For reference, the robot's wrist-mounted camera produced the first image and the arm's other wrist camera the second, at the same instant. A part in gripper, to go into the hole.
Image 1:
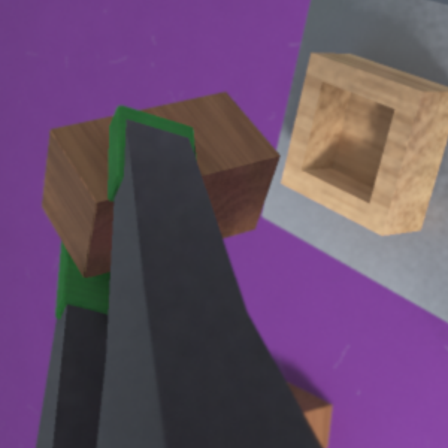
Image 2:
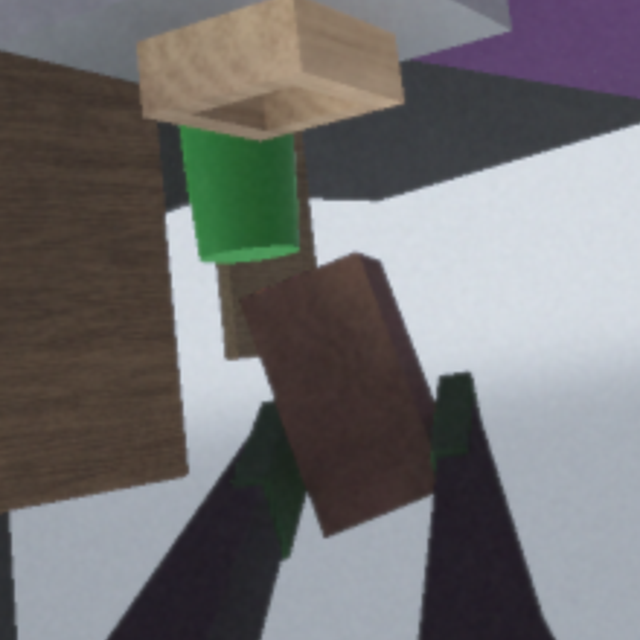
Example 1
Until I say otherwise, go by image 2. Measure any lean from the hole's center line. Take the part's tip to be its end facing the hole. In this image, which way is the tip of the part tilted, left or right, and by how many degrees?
Left, 13.5 degrees
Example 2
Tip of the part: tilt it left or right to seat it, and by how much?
Right by 13.5°
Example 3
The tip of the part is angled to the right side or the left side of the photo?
It is angled to the left side.
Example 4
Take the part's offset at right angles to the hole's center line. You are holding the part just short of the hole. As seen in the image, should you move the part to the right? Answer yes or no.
No
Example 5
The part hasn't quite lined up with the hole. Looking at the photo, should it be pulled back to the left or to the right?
It should be pulled back to the left.
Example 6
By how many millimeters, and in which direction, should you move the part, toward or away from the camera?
1.7 mm away from the camera
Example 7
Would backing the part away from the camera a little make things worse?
No
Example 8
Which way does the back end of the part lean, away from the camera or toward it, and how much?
Toward the camera, 2.2 degrees.
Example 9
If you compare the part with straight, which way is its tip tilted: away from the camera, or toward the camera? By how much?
Away from the camera, 2.2 degrees
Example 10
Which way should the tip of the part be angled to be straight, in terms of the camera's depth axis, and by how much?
Toward the camera, 2.2°
